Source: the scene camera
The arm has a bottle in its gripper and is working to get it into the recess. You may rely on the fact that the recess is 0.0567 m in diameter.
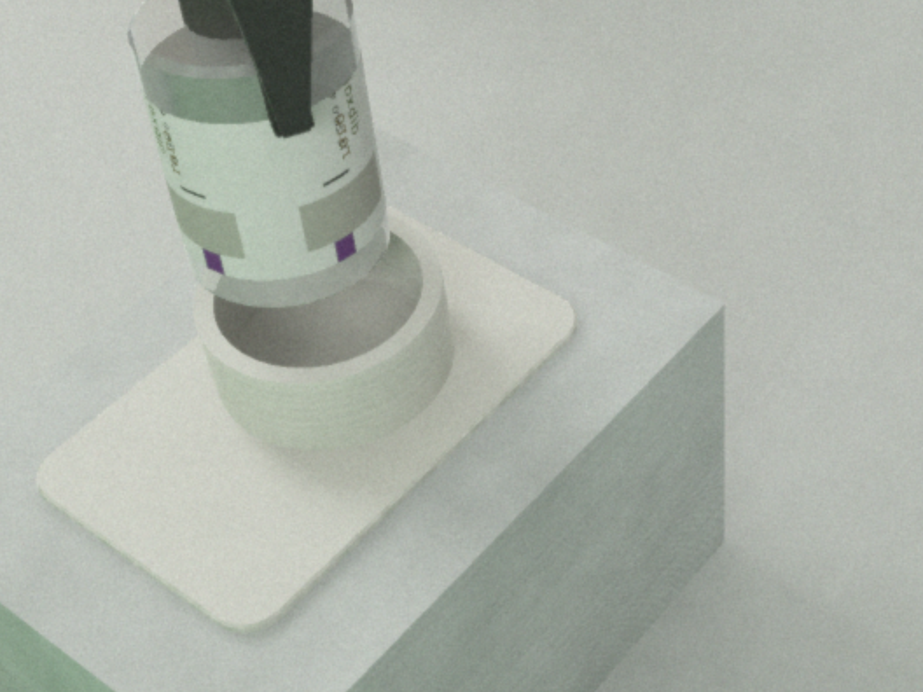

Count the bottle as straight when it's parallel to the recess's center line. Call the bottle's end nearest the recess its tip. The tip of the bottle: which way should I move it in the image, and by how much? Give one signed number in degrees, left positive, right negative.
-2.0°
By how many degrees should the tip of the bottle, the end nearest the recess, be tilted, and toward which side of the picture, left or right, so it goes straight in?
2.0° to the right
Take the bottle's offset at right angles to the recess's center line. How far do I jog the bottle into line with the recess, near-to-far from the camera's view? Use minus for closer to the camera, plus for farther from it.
-9.5 mm
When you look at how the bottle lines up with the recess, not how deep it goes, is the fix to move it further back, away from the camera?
No
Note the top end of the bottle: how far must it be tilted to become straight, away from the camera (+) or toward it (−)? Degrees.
-5.4°
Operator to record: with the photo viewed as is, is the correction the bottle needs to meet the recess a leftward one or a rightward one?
Rightward
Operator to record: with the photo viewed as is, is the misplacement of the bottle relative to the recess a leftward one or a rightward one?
Leftward
